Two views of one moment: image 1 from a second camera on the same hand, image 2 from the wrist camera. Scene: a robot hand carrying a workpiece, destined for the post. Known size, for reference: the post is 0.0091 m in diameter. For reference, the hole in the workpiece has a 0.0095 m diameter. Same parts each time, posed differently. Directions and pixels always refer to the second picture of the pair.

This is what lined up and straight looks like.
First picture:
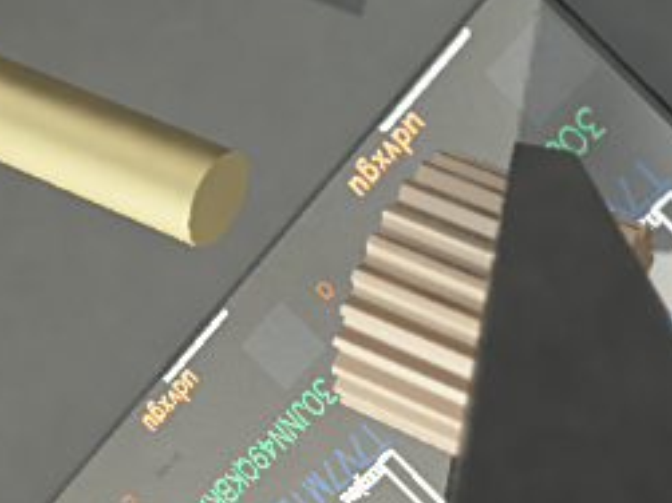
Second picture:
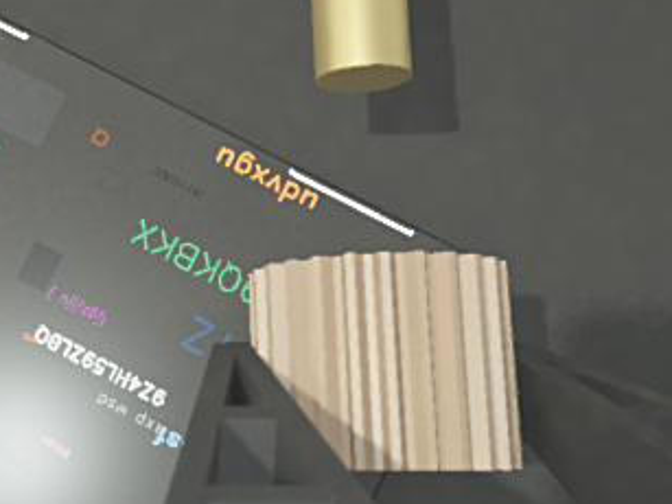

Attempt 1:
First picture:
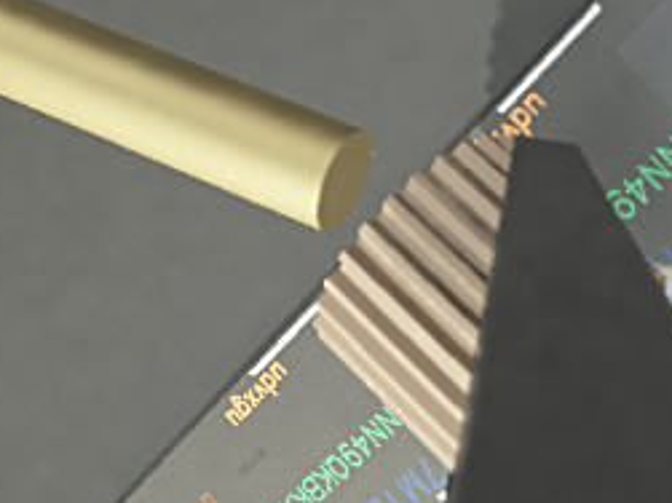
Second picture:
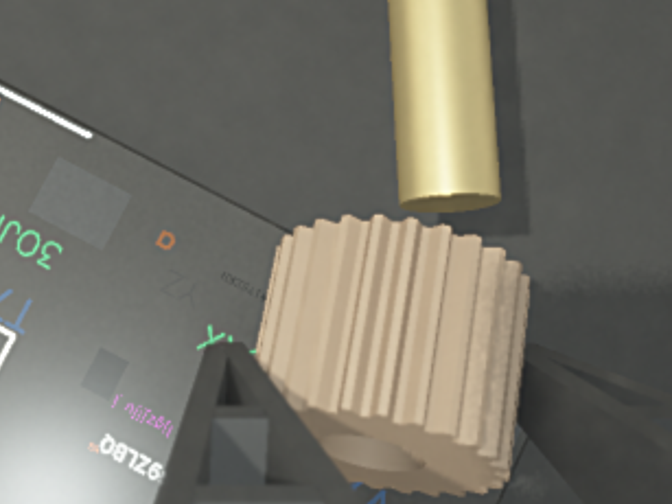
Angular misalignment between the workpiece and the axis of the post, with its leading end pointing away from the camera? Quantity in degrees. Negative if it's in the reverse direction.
+17
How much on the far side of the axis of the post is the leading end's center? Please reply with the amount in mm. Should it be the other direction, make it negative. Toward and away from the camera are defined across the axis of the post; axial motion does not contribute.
+1
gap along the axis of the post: 6 mm
